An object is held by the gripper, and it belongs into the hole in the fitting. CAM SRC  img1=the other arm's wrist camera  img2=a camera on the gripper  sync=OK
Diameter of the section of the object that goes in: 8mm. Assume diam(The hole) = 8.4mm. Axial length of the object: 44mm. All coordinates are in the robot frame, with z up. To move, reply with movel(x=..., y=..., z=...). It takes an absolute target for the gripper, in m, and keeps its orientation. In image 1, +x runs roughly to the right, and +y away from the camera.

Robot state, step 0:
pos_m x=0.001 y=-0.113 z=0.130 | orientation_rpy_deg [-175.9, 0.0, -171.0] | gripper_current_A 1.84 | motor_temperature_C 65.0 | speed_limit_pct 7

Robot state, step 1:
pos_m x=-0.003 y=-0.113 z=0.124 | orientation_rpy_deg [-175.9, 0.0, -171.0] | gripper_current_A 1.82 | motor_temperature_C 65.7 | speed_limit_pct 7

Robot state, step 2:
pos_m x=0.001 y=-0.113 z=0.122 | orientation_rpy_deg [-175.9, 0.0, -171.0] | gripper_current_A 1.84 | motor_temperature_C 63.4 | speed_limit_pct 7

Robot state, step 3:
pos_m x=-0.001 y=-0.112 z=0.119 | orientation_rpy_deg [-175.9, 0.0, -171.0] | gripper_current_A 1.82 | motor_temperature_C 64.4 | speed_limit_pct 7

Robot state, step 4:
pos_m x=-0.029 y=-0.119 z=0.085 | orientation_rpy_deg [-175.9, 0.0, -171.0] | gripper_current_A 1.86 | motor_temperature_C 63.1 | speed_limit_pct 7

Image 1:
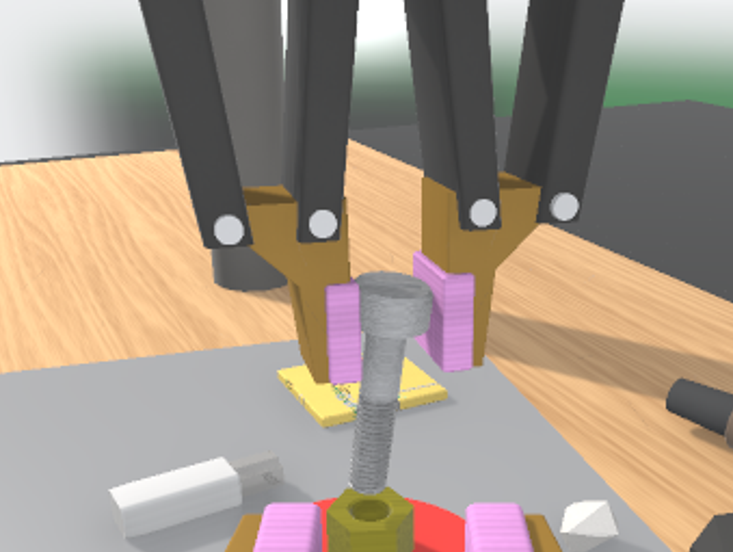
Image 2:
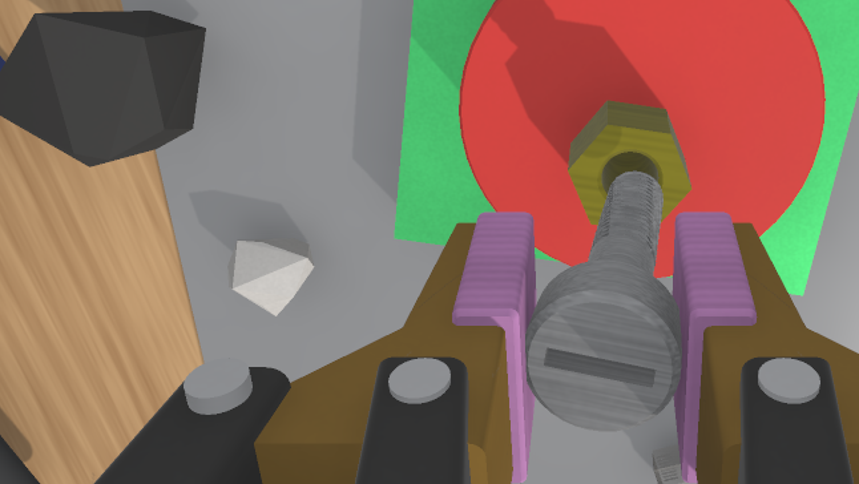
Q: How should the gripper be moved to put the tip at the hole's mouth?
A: movel(x=-0.028, y=-0.119, z=0.079)
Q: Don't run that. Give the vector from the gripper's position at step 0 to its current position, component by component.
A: x=-0.030 y=-0.006 z=-0.045
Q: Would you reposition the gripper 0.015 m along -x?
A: movel(x=-0.044, y=-0.119, z=0.085)
